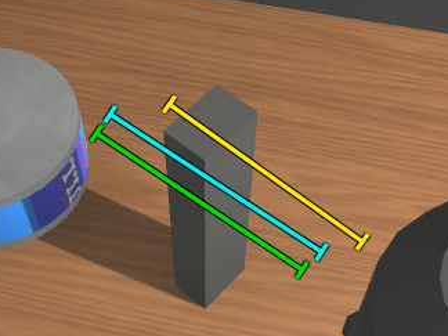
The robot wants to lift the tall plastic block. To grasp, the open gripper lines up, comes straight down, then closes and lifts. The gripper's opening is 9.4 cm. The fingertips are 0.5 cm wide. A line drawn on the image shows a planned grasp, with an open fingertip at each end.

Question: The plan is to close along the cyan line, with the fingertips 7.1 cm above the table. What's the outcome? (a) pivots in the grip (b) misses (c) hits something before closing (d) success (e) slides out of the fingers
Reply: d
